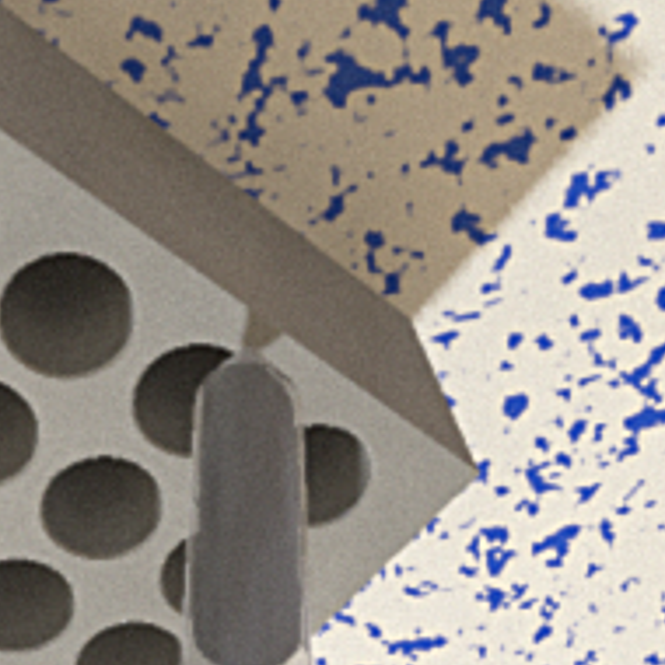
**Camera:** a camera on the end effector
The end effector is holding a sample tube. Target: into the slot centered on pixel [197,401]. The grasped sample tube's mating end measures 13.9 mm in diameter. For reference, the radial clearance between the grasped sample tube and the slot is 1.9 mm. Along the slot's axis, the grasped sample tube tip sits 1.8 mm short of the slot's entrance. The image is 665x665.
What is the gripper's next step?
Swing the sample tube's rear end 8° right, pivoting on its leading end. Move the sample tube 8 mm left and 6 mm farther from the camera. Then push it straight in.
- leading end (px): (248, 358)
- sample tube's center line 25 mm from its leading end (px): (248, 465)
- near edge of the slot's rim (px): (183, 347)
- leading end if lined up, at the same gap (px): (199, 408)
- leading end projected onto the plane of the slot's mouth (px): (247, 351)
